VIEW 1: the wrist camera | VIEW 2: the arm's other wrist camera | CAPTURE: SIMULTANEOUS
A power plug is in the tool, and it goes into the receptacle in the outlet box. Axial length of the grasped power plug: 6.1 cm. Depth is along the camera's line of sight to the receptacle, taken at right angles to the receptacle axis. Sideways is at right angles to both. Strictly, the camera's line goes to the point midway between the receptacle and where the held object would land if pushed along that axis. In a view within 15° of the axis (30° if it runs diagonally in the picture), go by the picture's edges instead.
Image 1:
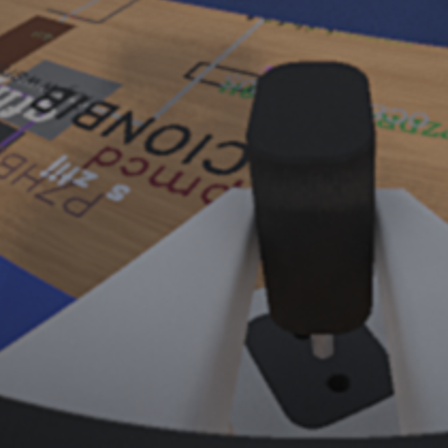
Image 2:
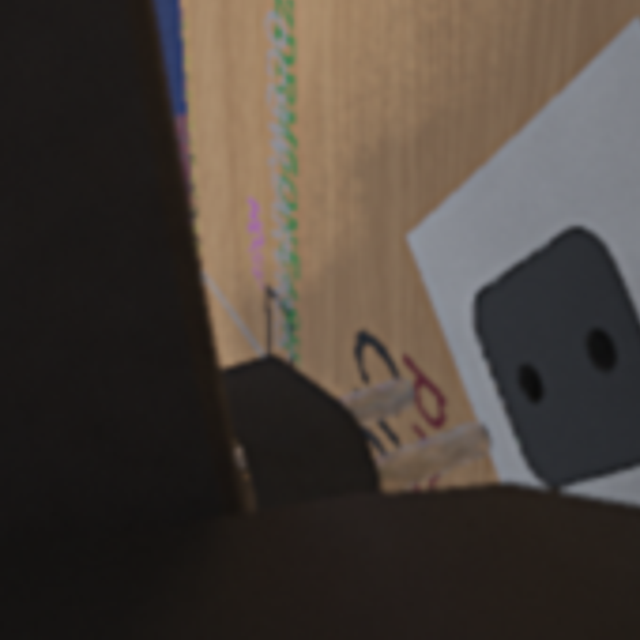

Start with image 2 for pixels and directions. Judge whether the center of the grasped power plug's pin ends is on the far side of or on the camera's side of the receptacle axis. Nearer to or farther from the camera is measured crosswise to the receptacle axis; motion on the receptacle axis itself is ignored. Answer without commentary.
camera's side
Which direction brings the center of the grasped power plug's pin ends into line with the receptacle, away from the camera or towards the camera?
away
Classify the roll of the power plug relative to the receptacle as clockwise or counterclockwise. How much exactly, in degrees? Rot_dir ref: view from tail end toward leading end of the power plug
clockwise, 28 deg
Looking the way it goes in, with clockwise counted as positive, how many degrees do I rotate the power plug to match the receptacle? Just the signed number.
-28
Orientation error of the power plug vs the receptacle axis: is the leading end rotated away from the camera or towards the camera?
towards
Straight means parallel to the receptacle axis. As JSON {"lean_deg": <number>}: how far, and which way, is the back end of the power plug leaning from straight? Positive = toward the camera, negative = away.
{"lean_deg": -3}
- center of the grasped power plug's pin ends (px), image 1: [323, 319]
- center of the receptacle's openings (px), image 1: [320, 356]
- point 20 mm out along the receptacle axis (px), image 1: [318, 312]
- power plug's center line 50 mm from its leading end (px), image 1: [313, 151]
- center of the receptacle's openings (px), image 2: [563, 368]
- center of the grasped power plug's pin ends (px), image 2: [444, 413]
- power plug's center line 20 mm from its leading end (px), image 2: [291, 466]
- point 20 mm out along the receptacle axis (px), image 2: [433, 418]
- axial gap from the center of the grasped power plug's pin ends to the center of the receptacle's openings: 19.4 mm
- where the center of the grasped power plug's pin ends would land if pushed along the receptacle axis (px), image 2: [570, 363]
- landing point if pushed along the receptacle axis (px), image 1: [324, 361]
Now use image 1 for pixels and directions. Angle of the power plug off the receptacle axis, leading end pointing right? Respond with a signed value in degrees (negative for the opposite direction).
+1
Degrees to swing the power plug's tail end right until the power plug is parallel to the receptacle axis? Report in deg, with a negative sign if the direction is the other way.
+1
